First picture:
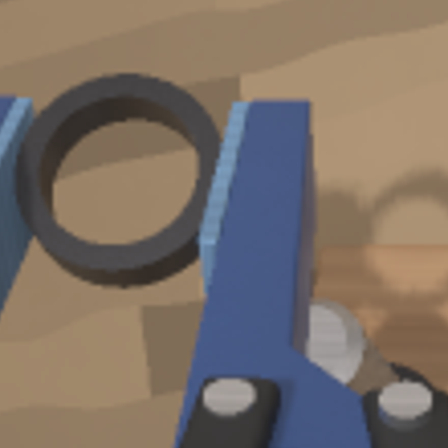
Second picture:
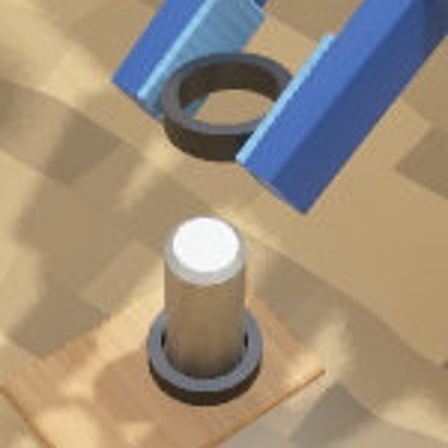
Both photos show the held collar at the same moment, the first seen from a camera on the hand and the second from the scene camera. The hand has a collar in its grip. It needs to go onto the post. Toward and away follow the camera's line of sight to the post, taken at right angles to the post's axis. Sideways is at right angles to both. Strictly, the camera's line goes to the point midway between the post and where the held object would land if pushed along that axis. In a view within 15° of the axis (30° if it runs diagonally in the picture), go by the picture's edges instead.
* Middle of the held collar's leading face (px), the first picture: [128, 191]
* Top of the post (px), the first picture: [303, 344]
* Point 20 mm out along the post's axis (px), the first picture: [257, 287]
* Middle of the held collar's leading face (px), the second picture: [230, 120]
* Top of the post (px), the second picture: [205, 244]
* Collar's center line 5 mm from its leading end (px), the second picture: [229, 99]
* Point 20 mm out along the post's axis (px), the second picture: [206, 187]
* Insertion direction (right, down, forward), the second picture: [-0.03, 0.55, 0.84]
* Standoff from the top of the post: 48.0 mm
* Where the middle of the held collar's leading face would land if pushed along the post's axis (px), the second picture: [227, 264]
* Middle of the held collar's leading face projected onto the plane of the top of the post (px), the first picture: [261, 347]

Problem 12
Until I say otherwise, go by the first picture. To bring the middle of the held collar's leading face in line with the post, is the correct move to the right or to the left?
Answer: Right

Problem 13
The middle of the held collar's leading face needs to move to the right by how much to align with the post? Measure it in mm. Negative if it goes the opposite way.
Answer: 5.1

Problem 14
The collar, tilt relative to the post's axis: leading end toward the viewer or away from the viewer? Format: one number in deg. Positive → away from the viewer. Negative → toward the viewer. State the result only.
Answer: 14.0

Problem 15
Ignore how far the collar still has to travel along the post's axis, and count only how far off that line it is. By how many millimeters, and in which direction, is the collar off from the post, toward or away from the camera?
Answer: 4.3 mm away from the camera

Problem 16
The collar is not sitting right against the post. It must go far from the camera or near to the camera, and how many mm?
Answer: Near to the camera, by 4.3 mm.
